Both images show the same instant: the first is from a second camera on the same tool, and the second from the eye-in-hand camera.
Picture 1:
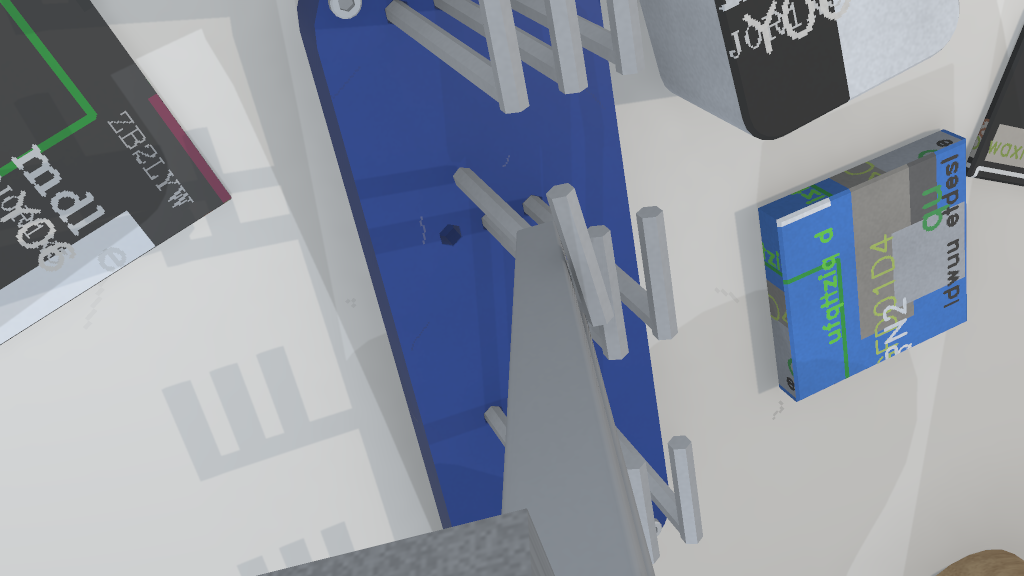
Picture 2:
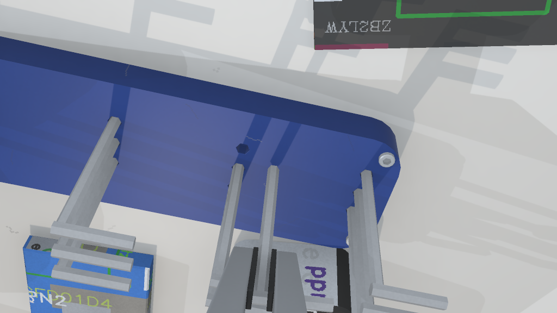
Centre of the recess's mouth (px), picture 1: [450, 235]
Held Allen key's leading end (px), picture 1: [462, 176]
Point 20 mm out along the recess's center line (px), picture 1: [496, 286]
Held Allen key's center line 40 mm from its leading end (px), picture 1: [570, 281]
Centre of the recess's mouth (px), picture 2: [242, 149]
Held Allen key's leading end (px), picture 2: [273, 169]
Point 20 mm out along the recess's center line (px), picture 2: [234, 194]
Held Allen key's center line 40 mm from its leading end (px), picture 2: [262, 272]
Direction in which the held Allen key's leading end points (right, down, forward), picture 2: [0.06, -0.60, 0.80]
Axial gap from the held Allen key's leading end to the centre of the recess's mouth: 1.6 mm
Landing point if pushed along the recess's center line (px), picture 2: [273, 165]
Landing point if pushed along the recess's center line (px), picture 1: [458, 172]
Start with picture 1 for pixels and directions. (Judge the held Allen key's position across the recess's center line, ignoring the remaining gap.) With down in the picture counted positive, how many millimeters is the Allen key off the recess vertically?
-10.5 mm
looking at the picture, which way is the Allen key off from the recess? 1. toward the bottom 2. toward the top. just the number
2
